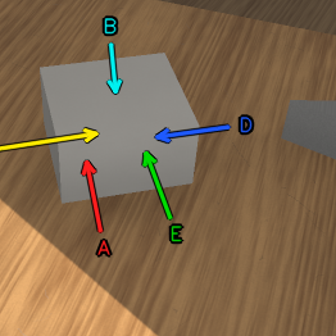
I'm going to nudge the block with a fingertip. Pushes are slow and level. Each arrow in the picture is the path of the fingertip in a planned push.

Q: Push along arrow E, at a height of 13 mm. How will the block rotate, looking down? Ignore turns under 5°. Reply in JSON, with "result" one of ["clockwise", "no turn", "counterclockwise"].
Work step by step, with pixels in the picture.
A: The push goes from (170, 217) to (146, 153).
In the picture, it goes mostly up.
The center of mass is at (115, 124). Projected to the push's height, it's at (115, 130).
The push's line passes right of the center of mass.
Pushing up, right of the center of mass, turns it counterclockwise.
Answer: {"result": "counterclockwise"}
